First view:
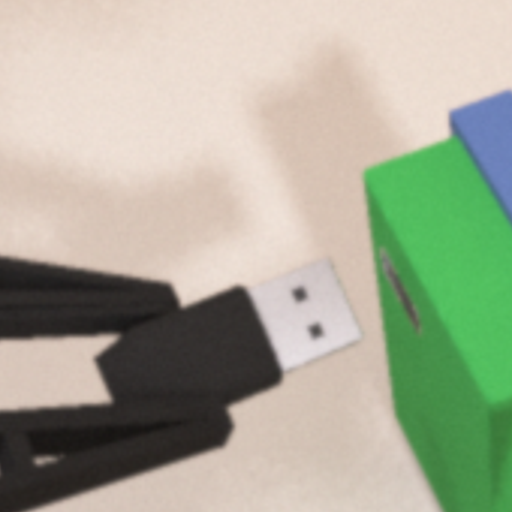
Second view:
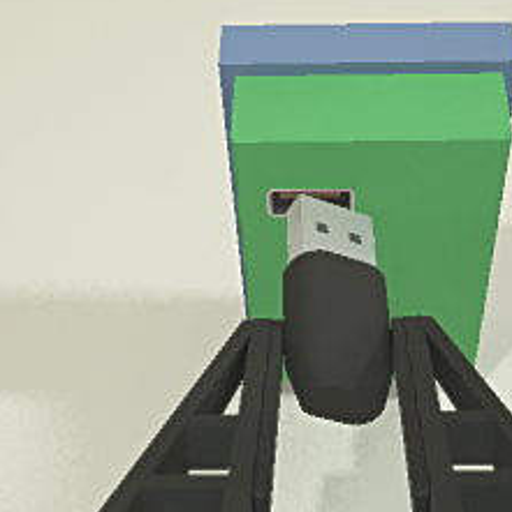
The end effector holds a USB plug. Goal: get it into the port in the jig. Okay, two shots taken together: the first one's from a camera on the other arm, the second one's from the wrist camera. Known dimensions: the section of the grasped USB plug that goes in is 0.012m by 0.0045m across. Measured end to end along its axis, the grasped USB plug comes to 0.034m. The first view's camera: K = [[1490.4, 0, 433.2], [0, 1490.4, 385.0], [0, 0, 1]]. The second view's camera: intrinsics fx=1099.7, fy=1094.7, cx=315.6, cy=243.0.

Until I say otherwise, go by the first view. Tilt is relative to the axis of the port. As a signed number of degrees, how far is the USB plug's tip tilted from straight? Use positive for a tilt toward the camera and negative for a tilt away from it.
-2°
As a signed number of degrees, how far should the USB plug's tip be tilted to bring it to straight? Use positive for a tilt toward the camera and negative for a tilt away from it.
+2°
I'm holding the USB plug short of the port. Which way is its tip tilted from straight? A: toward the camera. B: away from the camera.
B
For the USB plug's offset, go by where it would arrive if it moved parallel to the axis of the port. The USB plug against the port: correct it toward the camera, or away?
away
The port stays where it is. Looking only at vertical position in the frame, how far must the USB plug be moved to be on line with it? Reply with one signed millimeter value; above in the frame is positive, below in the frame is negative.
-1.6 mm
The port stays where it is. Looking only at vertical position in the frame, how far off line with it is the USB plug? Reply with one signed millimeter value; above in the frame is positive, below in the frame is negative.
+1.6 mm
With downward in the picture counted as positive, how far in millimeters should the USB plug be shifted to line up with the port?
+1.6 mm
